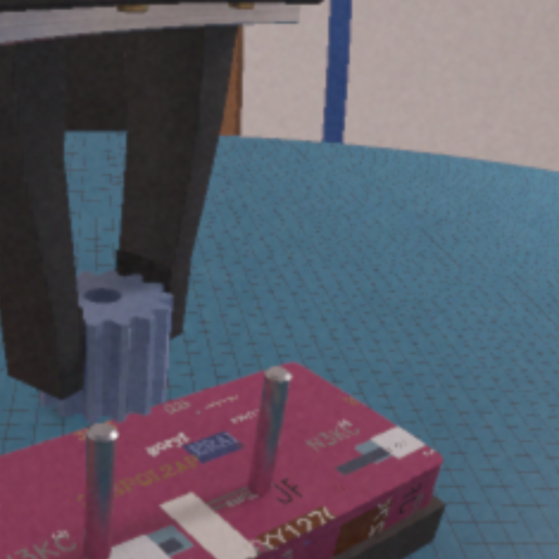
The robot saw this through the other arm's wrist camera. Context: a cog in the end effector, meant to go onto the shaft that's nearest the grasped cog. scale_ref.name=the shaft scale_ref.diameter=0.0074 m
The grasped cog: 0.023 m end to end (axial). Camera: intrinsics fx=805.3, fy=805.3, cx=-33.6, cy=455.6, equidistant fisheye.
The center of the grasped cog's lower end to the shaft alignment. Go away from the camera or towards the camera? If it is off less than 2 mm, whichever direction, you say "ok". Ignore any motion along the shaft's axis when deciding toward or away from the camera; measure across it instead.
ok

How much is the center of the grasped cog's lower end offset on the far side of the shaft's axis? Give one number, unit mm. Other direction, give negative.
-1.1

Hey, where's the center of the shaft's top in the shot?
(102, 429)

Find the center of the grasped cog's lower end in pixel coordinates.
(101, 388)

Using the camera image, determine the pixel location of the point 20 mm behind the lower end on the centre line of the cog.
(102, 306)

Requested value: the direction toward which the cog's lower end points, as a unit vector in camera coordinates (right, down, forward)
[0.07, 0.82, 0.57]

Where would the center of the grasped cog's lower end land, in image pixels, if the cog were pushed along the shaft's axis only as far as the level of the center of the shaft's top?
(100, 432)

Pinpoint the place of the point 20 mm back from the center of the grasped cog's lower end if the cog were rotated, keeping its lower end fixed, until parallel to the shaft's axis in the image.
(102, 306)
